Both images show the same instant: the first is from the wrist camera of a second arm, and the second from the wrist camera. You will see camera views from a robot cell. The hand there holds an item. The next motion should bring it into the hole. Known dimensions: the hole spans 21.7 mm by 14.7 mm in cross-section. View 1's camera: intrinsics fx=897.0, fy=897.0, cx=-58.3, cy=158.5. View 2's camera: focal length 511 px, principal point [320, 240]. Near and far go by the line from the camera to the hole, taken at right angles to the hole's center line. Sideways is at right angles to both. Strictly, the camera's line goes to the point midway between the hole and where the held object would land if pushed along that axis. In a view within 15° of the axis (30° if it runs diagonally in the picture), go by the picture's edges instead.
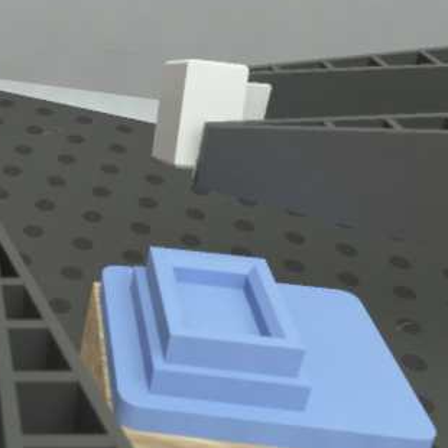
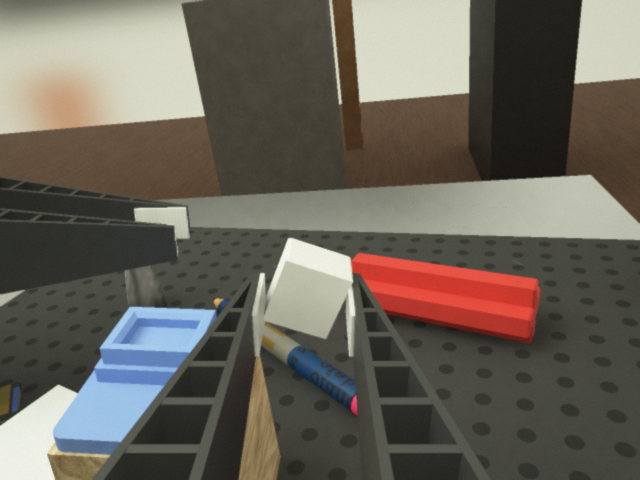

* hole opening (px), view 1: [221, 293]
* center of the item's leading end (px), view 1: [190, 166]
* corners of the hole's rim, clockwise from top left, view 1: [173, 259], [248, 267], [275, 332], [190, 323]
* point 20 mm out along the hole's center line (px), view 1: [244, 199]
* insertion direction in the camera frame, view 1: [-0.07, 0.90, 0.43]
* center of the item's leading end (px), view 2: [294, 318]
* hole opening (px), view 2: [160, 328]
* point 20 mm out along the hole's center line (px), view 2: [152, 274]
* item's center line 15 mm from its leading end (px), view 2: [310, 280]
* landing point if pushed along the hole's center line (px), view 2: [295, 334]
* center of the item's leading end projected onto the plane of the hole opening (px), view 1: [185, 189]
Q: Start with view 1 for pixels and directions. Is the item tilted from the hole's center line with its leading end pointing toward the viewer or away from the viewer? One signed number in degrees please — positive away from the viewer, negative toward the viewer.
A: -20
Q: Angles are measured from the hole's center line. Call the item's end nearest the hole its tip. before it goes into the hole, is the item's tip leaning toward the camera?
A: yes
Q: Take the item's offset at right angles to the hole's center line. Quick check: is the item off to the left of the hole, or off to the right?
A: It's off to the left.
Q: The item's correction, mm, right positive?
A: 11.4 mm
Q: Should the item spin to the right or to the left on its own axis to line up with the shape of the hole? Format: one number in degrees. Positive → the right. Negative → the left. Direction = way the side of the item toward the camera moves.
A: -4
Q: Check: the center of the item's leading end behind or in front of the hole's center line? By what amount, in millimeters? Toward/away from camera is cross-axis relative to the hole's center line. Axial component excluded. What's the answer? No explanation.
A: 42.2 mm behind
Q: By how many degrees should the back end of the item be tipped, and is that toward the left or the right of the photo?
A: 5°, toward the right.
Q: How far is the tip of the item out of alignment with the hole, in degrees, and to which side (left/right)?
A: 5 degrees, right
